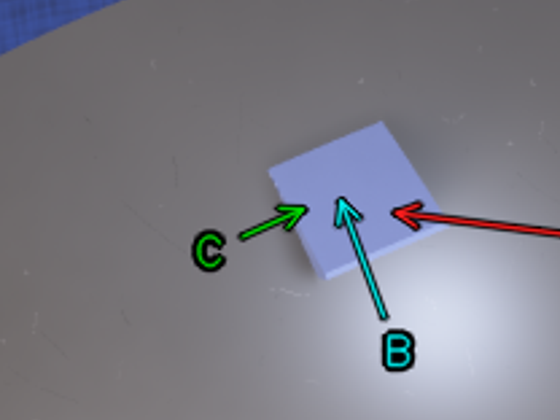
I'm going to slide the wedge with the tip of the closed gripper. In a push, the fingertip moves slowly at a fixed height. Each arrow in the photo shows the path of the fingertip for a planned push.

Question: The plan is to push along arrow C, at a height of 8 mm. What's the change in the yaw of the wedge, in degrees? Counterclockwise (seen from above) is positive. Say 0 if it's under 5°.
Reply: -9
